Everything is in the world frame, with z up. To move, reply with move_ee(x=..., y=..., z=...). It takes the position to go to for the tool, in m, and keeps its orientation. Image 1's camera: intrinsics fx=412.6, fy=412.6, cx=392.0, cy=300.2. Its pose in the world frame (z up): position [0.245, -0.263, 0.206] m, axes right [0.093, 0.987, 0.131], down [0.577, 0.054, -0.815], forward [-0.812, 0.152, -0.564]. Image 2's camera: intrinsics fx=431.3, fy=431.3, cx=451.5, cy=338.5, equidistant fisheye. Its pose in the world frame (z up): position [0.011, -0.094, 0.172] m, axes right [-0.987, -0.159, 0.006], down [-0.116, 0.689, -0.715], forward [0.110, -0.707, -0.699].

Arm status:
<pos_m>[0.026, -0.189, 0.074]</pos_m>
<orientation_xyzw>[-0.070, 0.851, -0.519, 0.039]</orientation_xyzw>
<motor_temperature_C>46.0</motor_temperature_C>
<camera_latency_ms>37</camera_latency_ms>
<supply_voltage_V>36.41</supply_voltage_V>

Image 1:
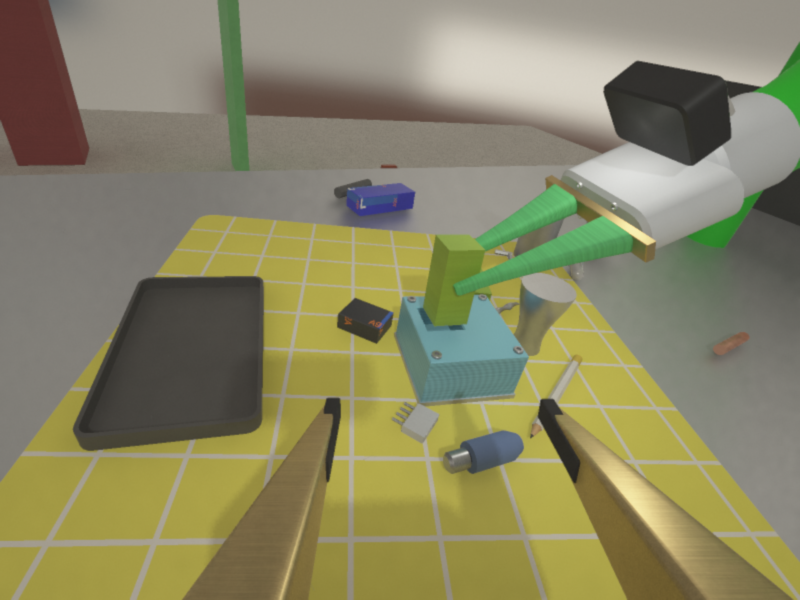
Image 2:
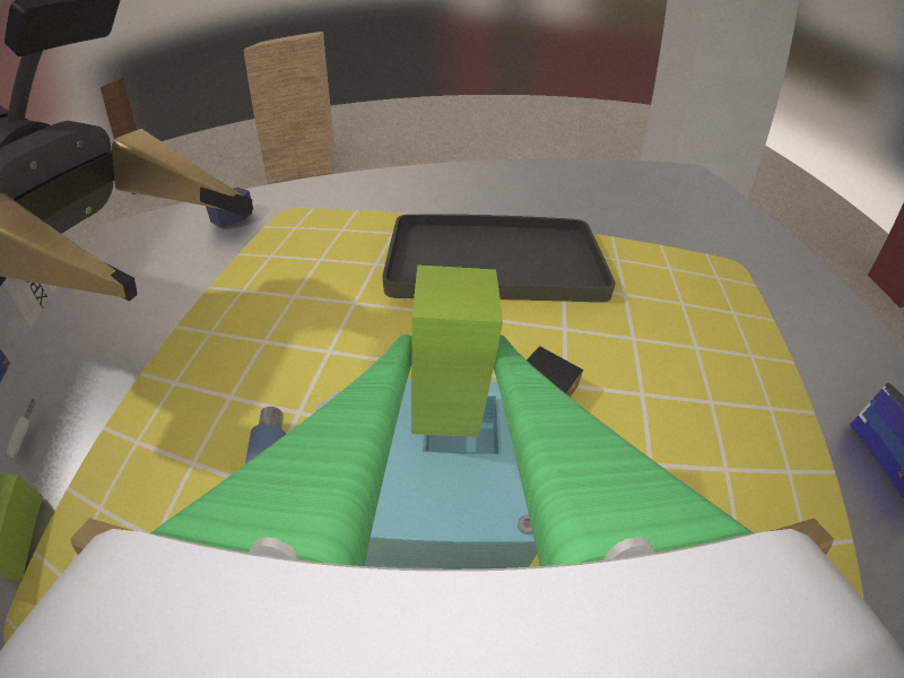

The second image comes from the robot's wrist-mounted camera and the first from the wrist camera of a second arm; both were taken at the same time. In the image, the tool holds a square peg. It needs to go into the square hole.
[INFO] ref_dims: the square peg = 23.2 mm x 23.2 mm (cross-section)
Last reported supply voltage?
36.41 V

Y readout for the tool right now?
-0.189 m
